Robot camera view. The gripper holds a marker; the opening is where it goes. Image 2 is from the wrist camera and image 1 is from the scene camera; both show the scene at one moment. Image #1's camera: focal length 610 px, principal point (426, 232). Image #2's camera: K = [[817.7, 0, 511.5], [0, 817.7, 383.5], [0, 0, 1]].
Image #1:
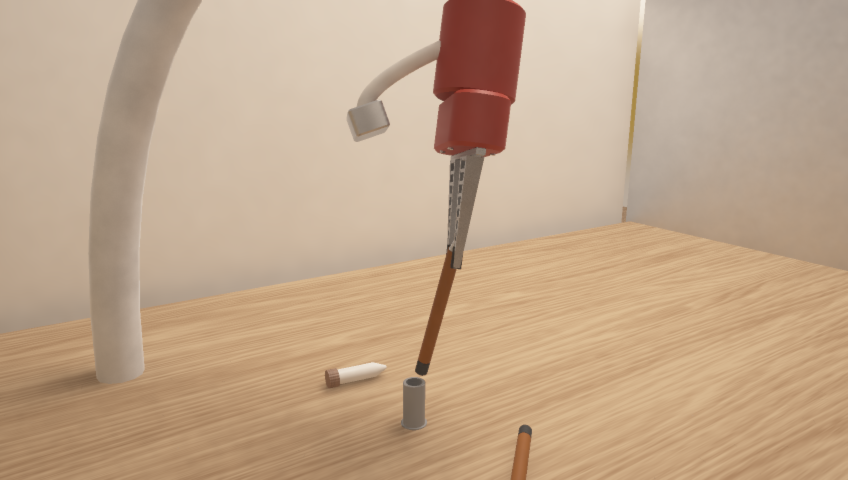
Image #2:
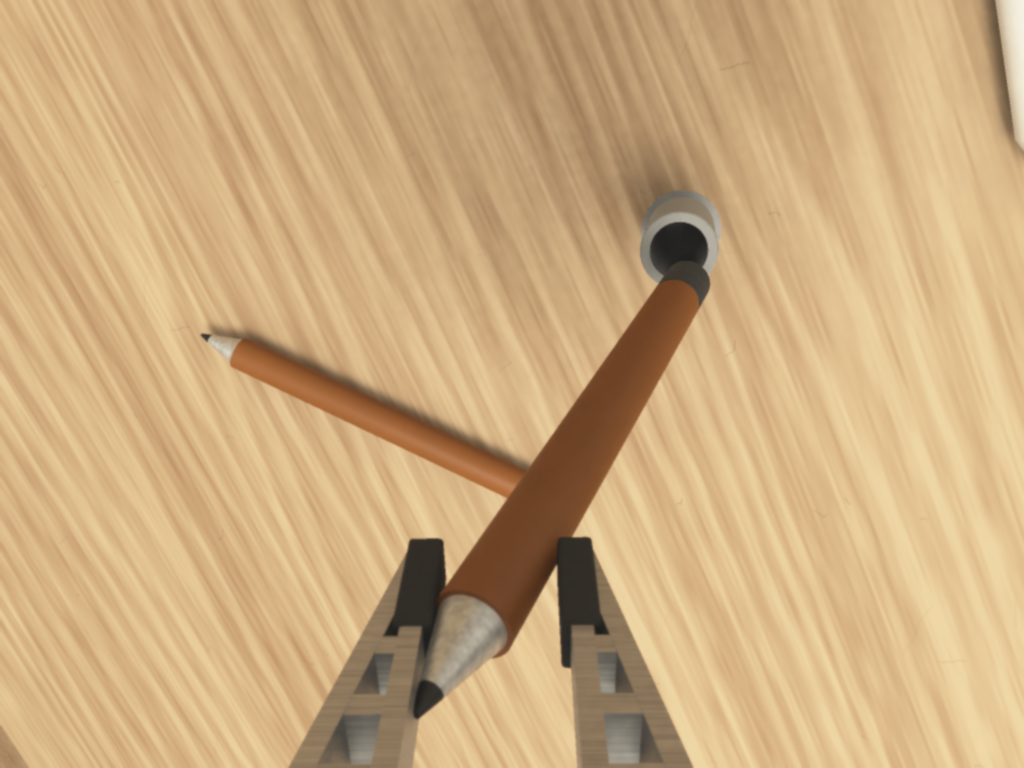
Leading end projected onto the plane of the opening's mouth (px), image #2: (688, 275)
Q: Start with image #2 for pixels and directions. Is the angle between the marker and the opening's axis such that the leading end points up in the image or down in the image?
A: Up
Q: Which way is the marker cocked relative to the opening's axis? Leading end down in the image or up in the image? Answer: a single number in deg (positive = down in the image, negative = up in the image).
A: -11
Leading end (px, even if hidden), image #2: (688, 281)
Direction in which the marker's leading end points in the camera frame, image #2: [0.40, -0.46, 0.79]
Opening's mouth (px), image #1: (414, 381)
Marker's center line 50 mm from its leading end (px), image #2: (636, 363)
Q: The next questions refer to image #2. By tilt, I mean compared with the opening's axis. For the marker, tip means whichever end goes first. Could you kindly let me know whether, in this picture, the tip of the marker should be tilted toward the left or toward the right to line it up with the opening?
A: The tip should be tilted toward the left.
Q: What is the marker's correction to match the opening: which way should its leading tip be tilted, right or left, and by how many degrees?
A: Left, 12 degrees
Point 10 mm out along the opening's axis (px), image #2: (678, 256)
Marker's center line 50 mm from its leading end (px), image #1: (432, 328)
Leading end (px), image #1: (420, 372)
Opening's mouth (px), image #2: (678, 250)
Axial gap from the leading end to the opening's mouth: 8.0 mm
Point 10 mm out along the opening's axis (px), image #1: (414, 372)
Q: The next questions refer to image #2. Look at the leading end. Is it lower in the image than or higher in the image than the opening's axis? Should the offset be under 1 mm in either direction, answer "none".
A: Lower
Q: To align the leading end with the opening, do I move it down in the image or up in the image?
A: Up
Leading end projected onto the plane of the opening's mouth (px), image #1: (420, 379)
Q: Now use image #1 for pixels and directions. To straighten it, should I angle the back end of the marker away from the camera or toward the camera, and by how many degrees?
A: Away from the camera, 10 degrees
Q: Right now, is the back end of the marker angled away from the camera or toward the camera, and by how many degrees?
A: Toward the camera, 10 degrees
